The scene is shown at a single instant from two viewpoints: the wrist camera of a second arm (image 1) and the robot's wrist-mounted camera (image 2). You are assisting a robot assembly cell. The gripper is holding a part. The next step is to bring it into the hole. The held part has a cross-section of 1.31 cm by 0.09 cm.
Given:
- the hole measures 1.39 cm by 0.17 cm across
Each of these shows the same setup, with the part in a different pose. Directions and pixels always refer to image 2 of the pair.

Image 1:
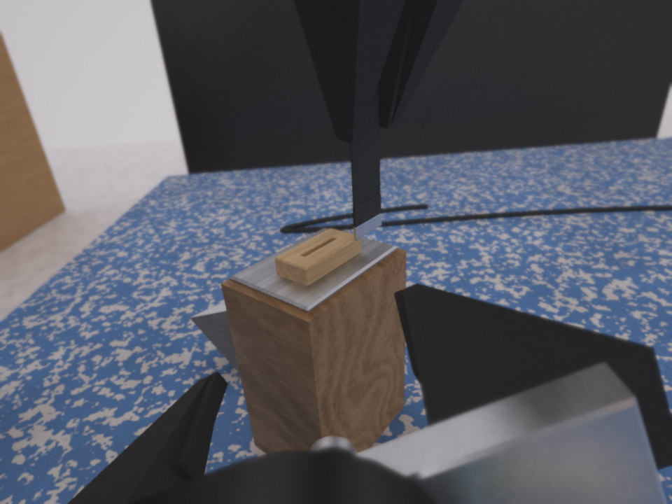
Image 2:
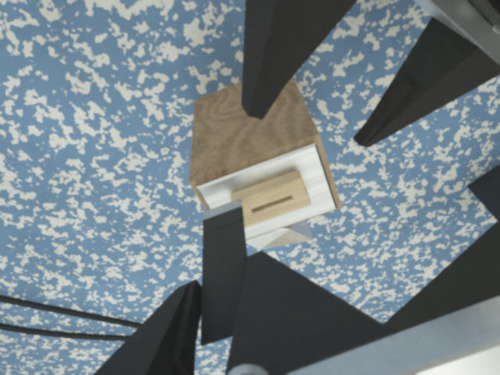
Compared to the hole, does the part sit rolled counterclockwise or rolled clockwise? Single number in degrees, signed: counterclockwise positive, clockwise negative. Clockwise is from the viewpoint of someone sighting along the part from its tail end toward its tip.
0.8

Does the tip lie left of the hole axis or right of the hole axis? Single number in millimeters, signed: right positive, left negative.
-15.8

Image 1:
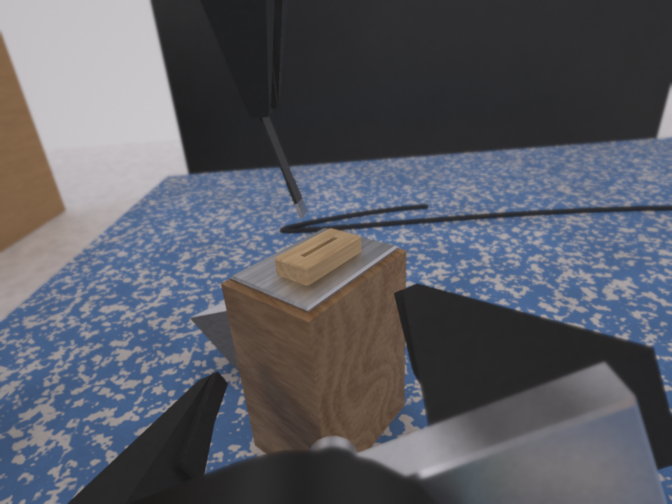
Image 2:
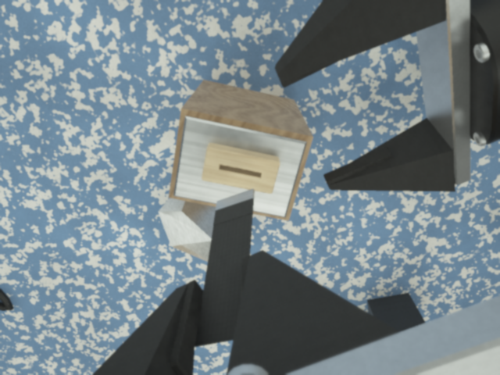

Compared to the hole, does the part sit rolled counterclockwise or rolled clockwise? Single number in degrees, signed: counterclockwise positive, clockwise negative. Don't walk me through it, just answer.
40.1

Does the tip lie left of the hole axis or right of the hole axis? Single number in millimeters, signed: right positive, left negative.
-0.9
